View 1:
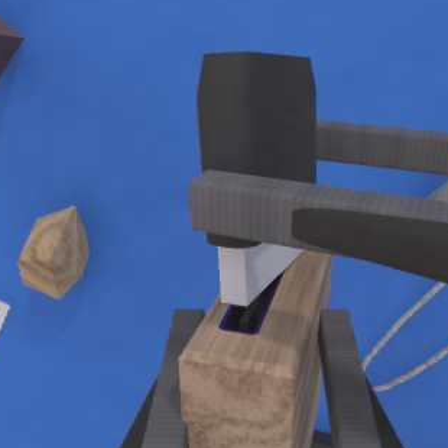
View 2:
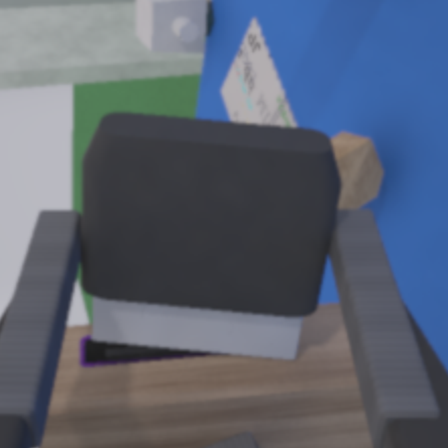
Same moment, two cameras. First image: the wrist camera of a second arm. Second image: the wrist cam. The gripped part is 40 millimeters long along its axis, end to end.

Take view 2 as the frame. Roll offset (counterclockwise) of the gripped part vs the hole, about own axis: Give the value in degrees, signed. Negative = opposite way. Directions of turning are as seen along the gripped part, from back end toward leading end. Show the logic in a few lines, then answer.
Across its leading end, its midline runs from [94, 331] to [293, 350]
Matched to the hole, that would run from [92, 342] to [291, 339]
So it's rolled about 9° clockwise
Answer: -9
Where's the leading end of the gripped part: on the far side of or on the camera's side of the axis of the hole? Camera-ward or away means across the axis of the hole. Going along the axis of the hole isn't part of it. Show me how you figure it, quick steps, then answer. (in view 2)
View 2: leading end at [193, 340], hole at [184, 342]
View 1: leading end at [271, 270], hole at [261, 281]
Let g be the gap along the axis, d the offset away from view 2's camera, and s the offset to the right in view 2
s ≈ 1.6 mm
In view 2 it looks 0.2 mm out along the axis: 0.66 g + 0.75 d - 0.01 s = 0.2
In view 1 it looks 1.7 mm across the axis (right is positive): -0.95 d + 0.3 s = 1.7
Solving: g = 1.8 mm, d = -1.3 mm
Answer: Camera's side
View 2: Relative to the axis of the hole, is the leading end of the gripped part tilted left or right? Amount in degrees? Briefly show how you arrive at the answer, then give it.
Leading end at [193, 340]
30 mm back along its center line: [209, 188]
If it were straight, that would be at [190, 199]
The difference has a component of 19.2 px right
At about 6.72 px/mm, that's 19.2 / 6.72 = 2.9 mm
Its back end leans asin(2.9 / 30) = 6° that way, so its leading end points left
Answer: 6° left
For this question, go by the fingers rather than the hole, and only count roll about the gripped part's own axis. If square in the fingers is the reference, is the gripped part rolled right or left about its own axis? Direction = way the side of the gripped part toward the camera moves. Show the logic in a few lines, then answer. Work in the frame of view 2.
Across its leading end, its midline runs from [94, 331] to [293, 350]
Square in the fingers, that would run from [93, 333] to [293, 348]
So it's rolled about 2° left
Answer: Left
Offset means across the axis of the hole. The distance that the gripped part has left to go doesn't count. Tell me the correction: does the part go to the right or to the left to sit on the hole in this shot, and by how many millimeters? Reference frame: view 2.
To the left, 1.6 millimeters
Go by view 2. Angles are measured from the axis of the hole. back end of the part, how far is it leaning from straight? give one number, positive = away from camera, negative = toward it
+6°
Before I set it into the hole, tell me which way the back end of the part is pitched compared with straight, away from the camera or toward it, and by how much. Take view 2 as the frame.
Away from the camera by 6°
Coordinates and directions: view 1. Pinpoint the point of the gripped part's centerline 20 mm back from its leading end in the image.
[267, 169]
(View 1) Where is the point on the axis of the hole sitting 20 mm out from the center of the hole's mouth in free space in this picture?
[264, 183]
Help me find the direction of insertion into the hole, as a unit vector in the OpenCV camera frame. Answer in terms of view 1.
[-0.02, 0.91, 0.42]
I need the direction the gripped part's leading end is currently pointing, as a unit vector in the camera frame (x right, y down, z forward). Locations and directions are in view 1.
[0.04, 0.95, 0.31]
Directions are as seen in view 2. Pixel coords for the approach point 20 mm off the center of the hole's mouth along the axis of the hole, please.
[181, 254]
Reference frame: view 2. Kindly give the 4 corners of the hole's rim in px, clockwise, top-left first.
[84, 339], [279, 321], [286, 345], [83, 364]
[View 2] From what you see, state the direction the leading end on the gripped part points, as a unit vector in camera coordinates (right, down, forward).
[-0.07, 0.89, 0.44]
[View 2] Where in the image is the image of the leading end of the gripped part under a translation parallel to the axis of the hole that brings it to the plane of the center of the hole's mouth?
[193, 348]
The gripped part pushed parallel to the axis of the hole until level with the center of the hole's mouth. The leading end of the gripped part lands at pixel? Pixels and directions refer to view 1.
[270, 279]
